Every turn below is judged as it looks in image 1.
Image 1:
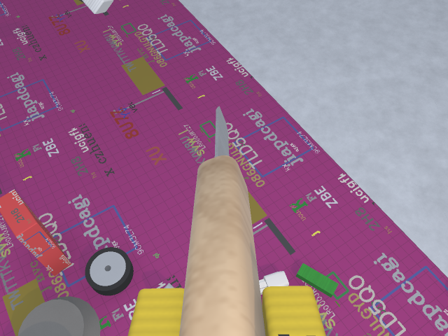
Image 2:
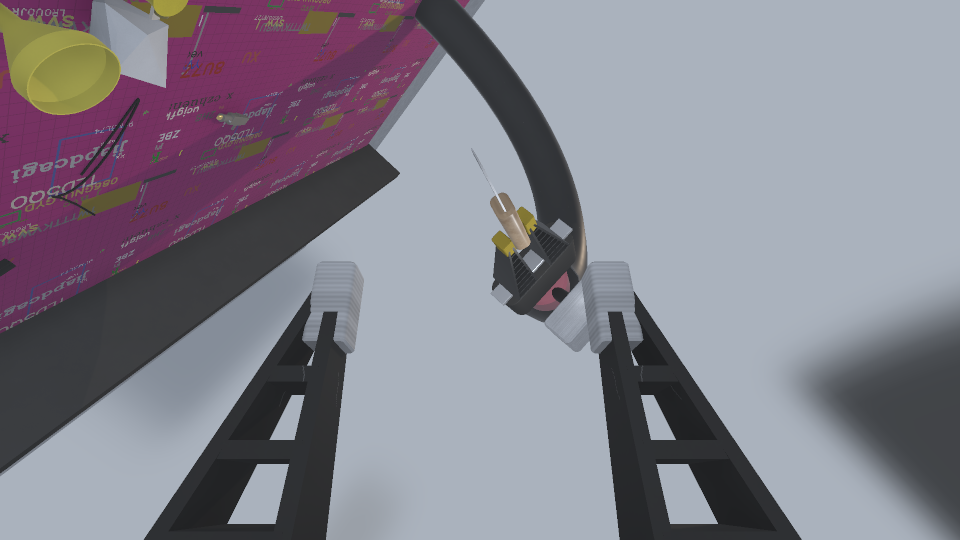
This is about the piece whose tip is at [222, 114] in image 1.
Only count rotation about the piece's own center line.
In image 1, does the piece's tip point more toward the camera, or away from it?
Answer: Away
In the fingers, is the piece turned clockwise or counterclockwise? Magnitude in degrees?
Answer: Counterclockwise, 20 deg
